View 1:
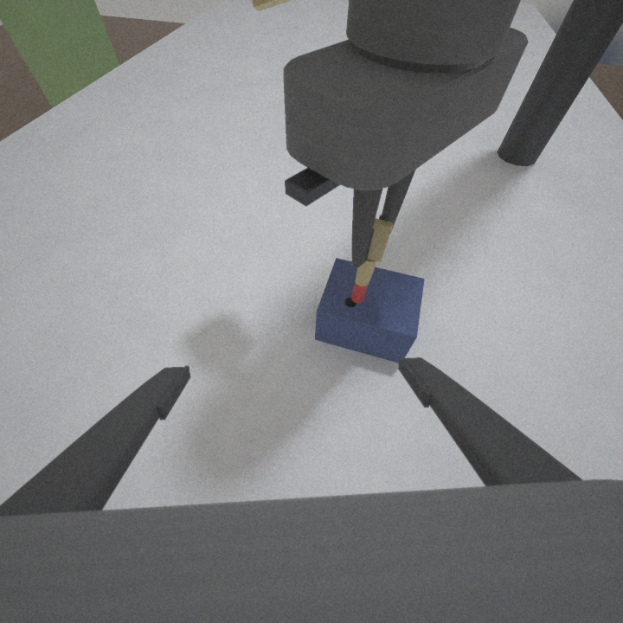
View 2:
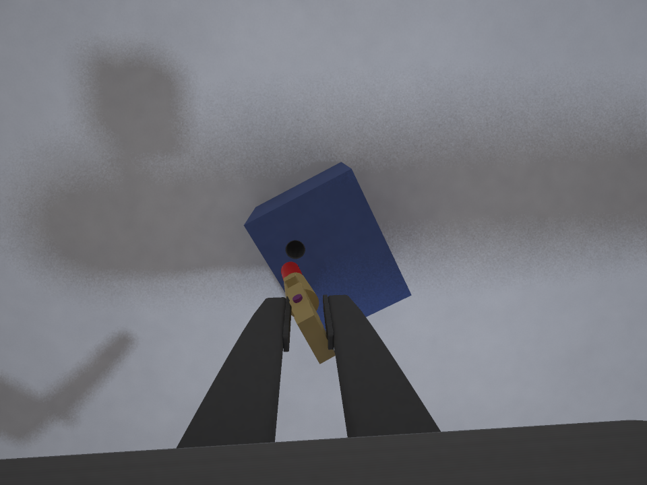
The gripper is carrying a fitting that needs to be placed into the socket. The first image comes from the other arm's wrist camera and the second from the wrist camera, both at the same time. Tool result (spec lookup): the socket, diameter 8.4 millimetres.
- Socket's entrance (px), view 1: (350, 302)
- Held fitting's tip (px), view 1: (357, 299)
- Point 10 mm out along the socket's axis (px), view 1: (352, 293)
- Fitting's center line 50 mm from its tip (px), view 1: (375, 235)
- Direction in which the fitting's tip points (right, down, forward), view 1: [-0.09, 0.69, 0.72]
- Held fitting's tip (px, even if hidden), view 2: (290, 270)
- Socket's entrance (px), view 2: (295, 249)
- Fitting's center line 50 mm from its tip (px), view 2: (311, 325)
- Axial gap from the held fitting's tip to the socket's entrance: 11.1 mm
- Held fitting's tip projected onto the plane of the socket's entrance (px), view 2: (290, 261)
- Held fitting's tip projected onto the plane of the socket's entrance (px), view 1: (355, 308)

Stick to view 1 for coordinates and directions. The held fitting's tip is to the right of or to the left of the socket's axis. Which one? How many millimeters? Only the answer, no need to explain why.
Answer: Right, 3.8 mm

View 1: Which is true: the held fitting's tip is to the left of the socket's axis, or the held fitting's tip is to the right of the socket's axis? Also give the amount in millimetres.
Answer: Right, 3.8 mm

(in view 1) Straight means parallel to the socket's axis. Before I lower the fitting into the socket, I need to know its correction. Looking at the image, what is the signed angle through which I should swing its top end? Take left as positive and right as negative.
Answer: 2°

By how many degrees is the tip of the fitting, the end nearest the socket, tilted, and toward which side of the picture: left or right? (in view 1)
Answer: 2° to the left

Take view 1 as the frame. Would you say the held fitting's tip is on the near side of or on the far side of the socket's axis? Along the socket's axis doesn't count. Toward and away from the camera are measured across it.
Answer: Near side

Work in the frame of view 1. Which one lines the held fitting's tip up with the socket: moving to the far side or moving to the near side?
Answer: Far side

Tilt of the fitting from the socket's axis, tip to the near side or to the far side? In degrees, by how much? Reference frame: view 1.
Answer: Near side, 10 degrees
